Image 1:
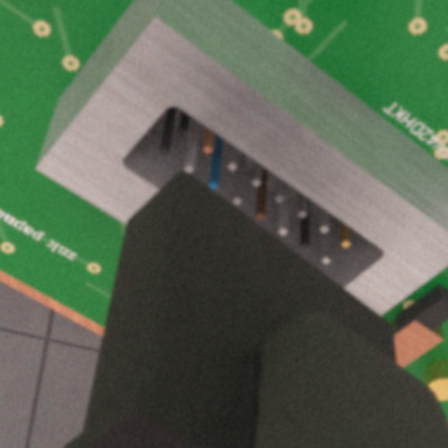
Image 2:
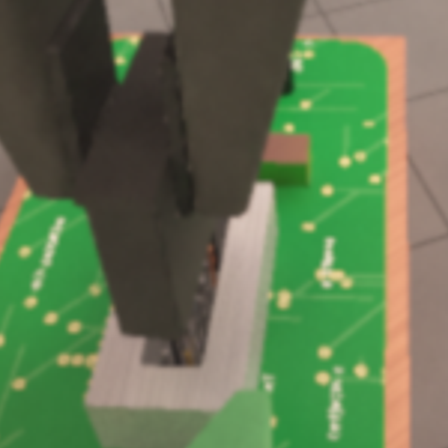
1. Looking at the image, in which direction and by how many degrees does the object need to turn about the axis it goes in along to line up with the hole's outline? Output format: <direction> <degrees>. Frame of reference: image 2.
counterclockwise 3
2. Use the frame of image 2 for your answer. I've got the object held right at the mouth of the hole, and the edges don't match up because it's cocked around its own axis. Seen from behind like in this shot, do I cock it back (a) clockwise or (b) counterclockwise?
b
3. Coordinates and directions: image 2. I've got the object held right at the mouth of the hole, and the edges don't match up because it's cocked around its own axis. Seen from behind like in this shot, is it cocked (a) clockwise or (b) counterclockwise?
a
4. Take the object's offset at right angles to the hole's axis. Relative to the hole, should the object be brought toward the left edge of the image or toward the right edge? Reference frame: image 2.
It should be brought toward the right edge.
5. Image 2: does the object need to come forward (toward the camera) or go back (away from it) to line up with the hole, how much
back, 1.3 mm
